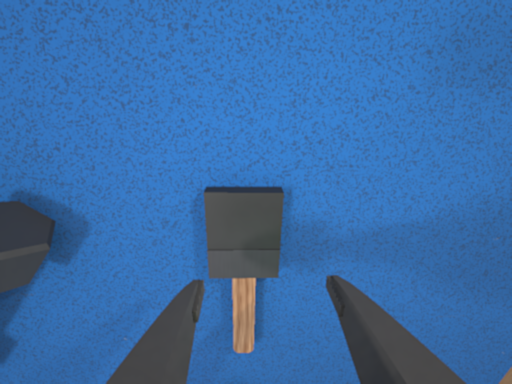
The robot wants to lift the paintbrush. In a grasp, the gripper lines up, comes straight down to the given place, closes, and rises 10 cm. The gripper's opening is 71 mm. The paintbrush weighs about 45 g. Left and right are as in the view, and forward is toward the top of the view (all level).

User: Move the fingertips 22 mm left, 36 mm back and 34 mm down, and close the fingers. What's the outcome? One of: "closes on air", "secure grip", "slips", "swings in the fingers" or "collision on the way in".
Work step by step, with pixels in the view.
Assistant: Open fingertips: (185, 289) and (278, 286)
Their height above the table: 16 mm
Way in: clear.
Between the pads: nothing. They close 4 mm short of it.
Answer: closes on air

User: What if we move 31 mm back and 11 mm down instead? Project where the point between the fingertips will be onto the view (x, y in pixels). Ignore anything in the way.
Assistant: (263, 305)

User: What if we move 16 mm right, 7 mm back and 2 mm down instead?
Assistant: (292, 288)

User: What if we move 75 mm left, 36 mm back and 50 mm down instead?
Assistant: (169, 274)

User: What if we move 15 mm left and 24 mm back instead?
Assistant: (241, 314)

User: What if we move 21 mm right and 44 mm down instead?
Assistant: (288, 239)

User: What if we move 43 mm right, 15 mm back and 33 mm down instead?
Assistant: (319, 264)

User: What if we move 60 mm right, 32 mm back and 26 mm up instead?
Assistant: (378, 361)

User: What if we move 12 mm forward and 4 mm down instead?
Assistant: (265, 262)
